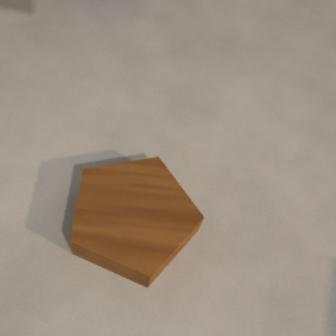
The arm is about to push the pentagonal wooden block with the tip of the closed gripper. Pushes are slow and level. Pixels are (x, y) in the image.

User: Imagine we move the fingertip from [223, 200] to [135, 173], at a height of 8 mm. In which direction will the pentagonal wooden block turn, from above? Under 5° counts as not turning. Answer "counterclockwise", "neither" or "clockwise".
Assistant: counterclockwise
